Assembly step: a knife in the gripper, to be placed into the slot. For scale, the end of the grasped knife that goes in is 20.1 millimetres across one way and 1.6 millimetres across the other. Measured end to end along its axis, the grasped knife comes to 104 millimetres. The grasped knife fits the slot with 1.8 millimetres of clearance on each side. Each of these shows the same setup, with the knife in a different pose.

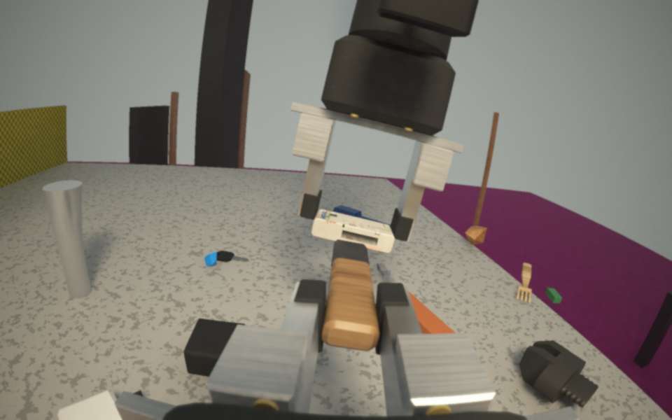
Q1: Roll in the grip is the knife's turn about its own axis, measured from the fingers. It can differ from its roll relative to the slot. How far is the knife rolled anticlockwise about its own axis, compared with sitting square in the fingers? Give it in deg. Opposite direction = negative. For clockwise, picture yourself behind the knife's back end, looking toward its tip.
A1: -9
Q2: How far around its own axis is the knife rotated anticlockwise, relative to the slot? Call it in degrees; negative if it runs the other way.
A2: 3
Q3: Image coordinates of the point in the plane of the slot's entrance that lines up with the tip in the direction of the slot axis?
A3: (350, 239)
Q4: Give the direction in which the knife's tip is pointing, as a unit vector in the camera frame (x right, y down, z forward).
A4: [0.04, -0.23, 0.97]

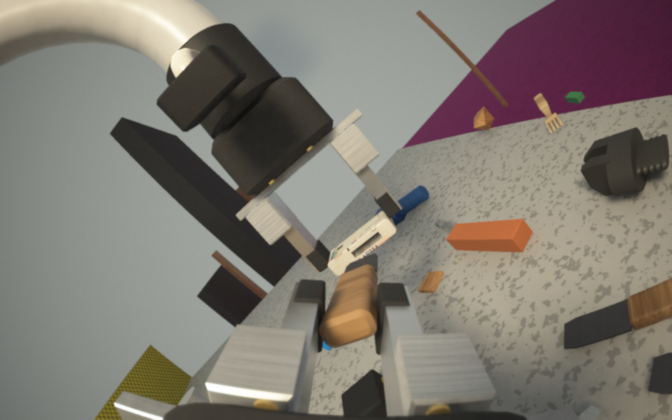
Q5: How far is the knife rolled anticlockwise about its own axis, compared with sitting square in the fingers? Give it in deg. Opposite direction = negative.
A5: 26
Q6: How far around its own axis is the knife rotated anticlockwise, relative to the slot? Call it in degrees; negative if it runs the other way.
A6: -16
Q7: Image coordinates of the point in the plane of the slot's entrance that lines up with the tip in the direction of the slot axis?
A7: (362, 249)
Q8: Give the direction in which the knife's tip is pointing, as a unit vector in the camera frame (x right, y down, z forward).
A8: [0.13, -0.10, 0.99]

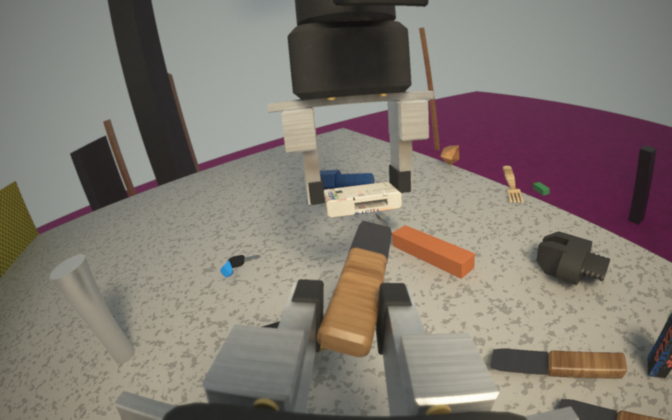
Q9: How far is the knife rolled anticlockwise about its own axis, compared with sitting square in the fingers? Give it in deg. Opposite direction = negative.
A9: -9
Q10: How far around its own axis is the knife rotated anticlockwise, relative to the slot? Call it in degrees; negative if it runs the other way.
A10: -16
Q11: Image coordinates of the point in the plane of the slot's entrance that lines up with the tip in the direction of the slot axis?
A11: (365, 207)
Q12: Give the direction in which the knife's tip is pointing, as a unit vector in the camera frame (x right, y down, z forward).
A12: [0.22, -0.37, 0.91]

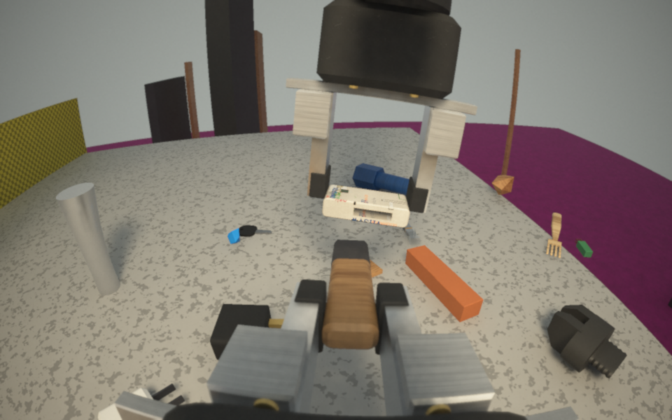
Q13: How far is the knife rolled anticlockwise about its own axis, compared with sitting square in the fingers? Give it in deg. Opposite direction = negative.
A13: 0
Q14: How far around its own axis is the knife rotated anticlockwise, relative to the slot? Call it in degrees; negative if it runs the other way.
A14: 5
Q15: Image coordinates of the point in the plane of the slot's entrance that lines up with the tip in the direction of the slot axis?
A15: (351, 238)
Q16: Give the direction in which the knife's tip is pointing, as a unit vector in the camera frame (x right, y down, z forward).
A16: [0.04, -0.24, 0.97]

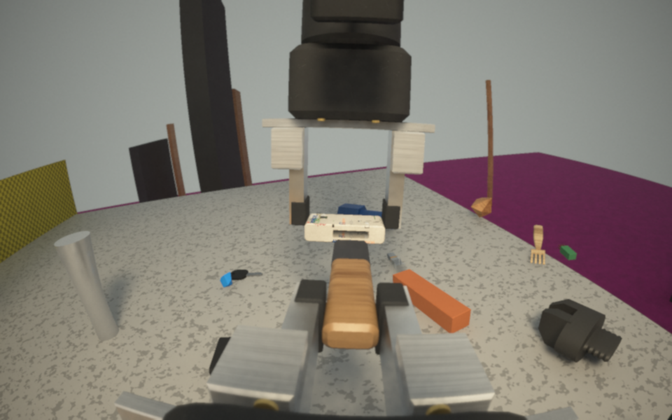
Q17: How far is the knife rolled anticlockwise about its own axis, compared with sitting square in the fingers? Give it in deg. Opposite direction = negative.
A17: 0
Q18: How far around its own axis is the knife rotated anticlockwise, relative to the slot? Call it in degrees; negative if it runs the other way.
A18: 0
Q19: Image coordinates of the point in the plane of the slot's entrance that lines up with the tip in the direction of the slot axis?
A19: (350, 234)
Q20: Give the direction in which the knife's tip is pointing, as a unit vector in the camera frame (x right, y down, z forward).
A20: [0.04, -0.24, 0.97]

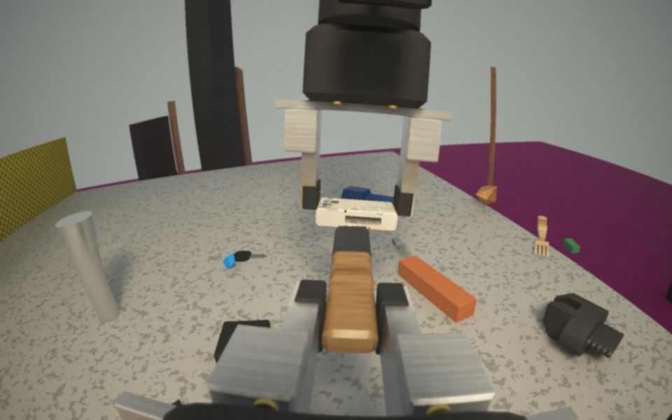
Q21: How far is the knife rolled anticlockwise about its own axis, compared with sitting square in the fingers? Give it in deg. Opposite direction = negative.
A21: 0
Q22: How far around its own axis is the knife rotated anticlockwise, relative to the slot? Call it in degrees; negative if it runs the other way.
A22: 2
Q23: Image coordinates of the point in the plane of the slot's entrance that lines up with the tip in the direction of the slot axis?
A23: (352, 220)
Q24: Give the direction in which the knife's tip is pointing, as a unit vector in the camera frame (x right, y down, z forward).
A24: [0.05, -0.35, 0.94]

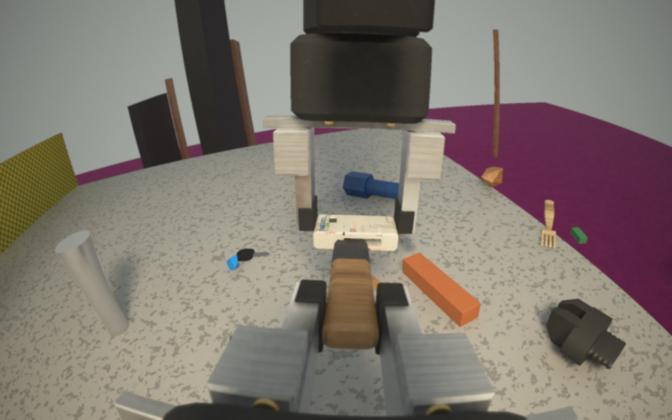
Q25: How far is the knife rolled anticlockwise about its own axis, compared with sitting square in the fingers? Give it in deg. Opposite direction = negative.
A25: 0
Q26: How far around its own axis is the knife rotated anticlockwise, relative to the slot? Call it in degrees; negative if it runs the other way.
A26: -1
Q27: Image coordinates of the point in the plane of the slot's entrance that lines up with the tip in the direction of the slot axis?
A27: (350, 240)
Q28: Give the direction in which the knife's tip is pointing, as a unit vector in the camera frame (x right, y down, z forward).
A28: [0.04, -0.24, 0.97]

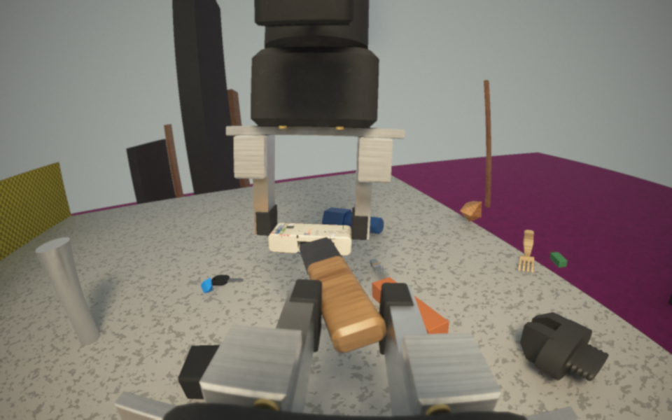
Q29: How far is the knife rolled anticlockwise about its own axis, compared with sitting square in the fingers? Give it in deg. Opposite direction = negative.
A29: 15
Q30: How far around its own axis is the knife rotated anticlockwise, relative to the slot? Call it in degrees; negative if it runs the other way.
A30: 15
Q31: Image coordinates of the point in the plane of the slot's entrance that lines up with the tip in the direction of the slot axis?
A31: (314, 238)
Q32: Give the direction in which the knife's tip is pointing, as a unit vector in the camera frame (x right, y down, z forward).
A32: [-0.22, -0.24, 0.95]
